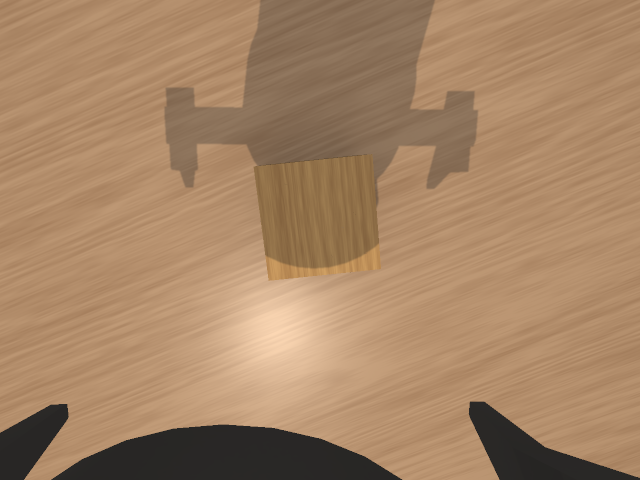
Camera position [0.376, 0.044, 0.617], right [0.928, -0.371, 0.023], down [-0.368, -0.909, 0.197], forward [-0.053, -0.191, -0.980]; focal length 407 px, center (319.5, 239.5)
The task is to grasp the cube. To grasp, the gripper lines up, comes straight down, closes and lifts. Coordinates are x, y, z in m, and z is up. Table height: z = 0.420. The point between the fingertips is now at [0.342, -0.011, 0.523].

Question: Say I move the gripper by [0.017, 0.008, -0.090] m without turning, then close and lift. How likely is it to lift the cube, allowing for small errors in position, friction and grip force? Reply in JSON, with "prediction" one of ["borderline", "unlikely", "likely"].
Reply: {"prediction": "likely"}

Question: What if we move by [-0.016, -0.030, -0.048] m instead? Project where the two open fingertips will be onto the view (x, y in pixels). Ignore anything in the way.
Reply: [141, 412] and [405, 411]

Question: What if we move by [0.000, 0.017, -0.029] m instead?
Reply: [95, 309] and [418, 309]
